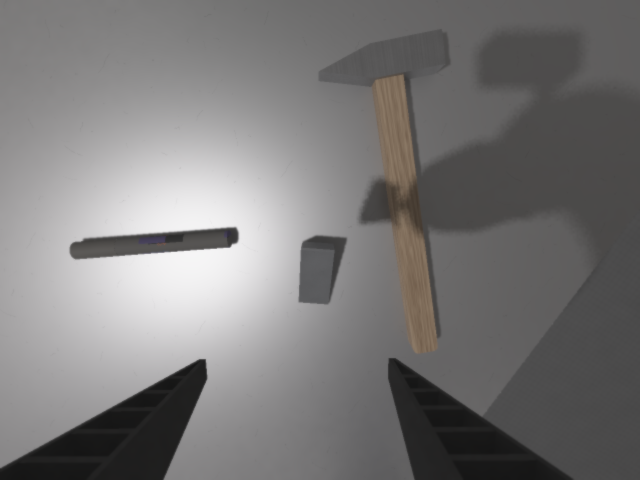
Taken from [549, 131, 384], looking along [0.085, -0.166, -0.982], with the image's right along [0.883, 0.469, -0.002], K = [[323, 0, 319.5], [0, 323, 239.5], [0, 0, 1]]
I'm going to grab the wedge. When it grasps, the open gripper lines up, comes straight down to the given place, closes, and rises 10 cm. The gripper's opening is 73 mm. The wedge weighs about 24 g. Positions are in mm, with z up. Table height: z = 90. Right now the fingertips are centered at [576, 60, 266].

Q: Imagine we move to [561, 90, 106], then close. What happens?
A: The fingers miss it, and close on air.
